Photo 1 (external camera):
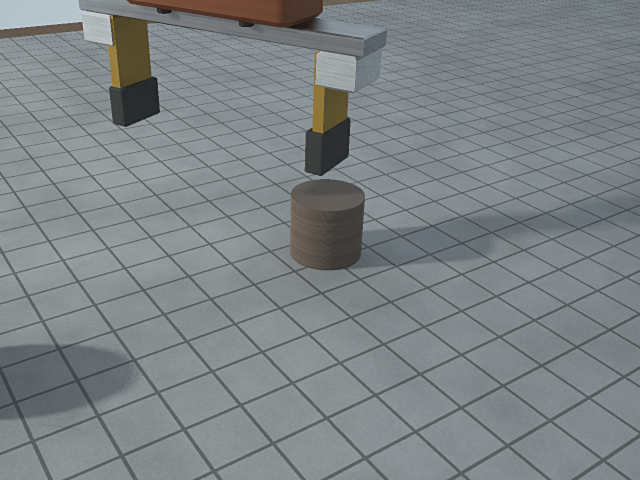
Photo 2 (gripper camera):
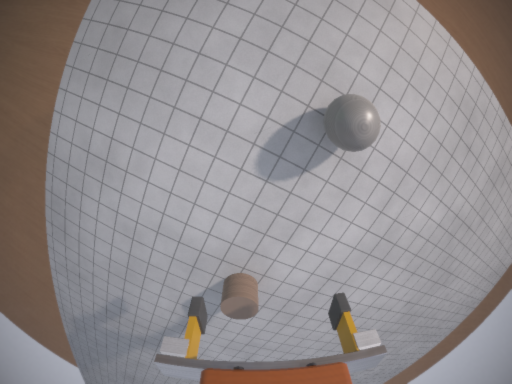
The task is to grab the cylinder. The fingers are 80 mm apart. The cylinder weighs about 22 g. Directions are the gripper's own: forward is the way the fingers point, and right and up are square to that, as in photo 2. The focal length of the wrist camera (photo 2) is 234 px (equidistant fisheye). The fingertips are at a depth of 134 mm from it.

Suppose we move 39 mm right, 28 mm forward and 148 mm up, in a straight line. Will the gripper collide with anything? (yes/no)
no

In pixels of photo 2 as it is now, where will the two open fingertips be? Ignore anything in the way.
(270, 44) and (404, 64)
